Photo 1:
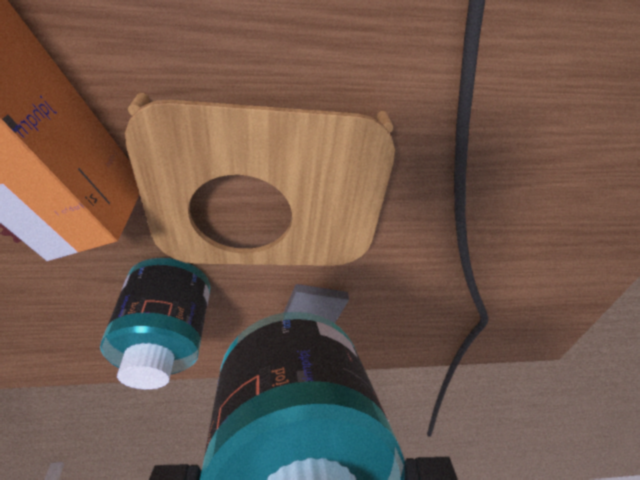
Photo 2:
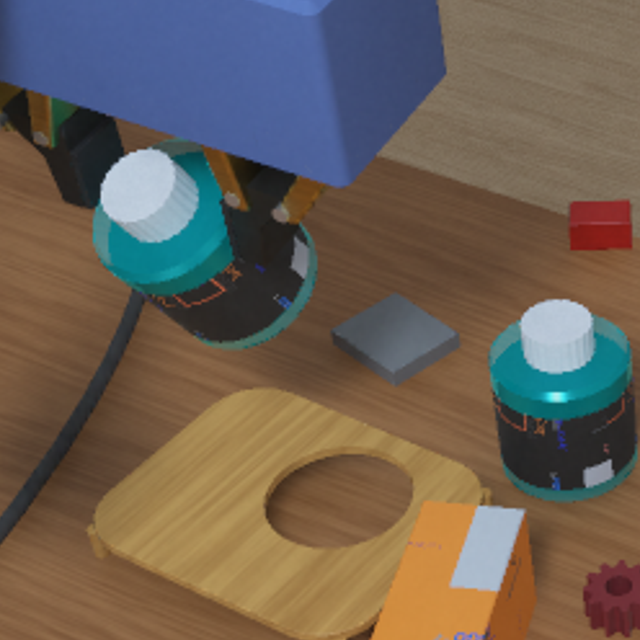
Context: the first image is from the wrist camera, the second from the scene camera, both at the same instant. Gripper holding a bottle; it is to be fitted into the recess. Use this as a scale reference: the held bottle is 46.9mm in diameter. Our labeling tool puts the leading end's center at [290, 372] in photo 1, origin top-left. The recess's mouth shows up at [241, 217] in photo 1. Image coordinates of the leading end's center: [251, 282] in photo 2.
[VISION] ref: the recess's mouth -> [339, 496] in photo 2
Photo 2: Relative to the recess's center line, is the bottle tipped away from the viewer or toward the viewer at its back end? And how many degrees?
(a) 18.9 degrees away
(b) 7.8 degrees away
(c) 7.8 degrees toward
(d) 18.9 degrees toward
d
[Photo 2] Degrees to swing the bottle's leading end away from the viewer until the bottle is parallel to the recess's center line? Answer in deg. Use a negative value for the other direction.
-18.9
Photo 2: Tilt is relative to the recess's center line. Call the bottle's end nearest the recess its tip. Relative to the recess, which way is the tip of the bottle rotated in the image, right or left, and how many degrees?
Right, 22.7 degrees
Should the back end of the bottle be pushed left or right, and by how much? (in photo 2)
Right, 22.7°
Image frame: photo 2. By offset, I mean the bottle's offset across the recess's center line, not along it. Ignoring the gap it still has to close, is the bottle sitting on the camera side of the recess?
No
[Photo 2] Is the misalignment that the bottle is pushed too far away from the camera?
Yes
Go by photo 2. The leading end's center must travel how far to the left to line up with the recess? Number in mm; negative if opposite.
-12.0
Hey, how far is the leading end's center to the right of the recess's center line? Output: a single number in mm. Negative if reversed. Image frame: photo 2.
-12.0
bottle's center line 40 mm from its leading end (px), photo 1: [303, 468]
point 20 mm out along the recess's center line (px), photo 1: [237, 246]
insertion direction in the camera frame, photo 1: [-0.09, -0.69, 0.72]
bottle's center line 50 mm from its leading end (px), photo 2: [159, 204]
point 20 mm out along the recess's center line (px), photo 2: [329, 451]
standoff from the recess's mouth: 76.8 mm
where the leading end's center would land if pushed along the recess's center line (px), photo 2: [293, 465]
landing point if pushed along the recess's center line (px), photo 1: [288, 225]
